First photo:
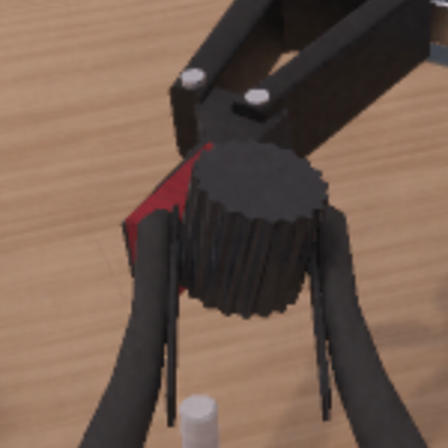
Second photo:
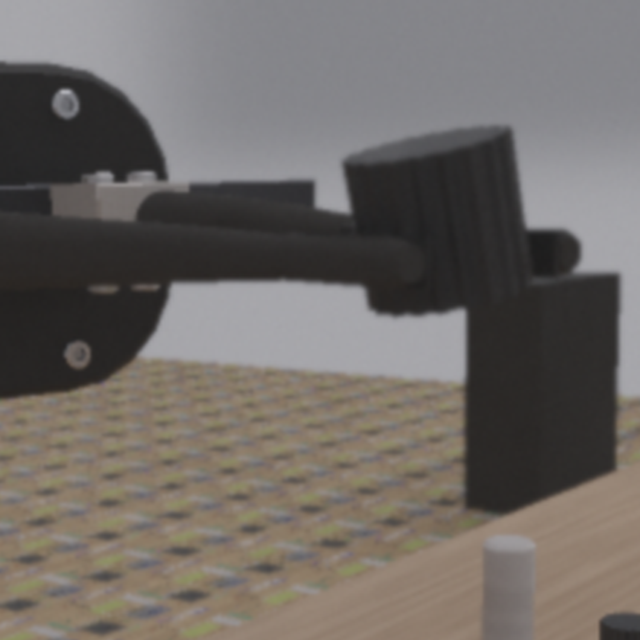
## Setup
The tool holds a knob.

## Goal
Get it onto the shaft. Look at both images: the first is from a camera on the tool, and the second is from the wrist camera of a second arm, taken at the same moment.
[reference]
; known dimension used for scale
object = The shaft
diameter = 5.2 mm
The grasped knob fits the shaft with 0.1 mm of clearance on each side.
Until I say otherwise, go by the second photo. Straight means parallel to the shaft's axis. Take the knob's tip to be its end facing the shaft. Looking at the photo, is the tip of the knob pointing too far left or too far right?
It's pointing too far right.

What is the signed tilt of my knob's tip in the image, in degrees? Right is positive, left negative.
9°

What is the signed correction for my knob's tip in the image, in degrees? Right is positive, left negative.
-9°

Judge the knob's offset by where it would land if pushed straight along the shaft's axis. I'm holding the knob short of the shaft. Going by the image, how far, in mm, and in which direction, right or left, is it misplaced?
5.9 mm, left

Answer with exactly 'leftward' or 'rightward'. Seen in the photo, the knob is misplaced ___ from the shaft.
leftward

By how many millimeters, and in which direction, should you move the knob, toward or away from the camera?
2.5 mm away from the camera

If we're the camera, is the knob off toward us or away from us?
toward us

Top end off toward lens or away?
toward
